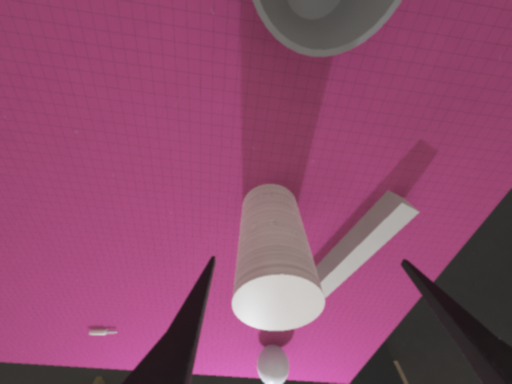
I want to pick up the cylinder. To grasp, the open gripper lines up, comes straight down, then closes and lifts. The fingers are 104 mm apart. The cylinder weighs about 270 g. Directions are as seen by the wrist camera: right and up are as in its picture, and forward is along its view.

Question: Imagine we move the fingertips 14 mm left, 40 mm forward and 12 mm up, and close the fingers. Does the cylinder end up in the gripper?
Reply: No

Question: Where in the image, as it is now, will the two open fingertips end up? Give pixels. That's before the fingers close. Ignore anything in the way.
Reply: (207, 226) and (346, 228)

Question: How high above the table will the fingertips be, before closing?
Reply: 68 mm

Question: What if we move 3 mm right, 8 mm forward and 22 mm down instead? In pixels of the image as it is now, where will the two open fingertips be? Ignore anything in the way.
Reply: (224, 291) and (397, 294)

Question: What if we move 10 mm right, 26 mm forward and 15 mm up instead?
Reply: (237, 223) and (389, 226)
